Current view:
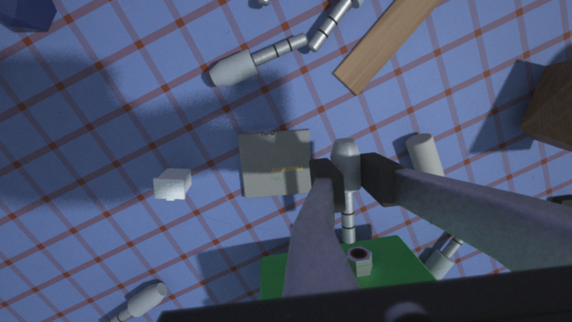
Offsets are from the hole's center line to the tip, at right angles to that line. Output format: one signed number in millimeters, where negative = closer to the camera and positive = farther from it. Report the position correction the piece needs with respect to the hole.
3

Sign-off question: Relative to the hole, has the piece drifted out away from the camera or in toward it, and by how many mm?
In toward the camera, 3 mm

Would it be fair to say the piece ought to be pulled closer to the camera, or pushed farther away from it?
pushed

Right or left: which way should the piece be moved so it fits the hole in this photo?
right

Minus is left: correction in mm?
4 mm
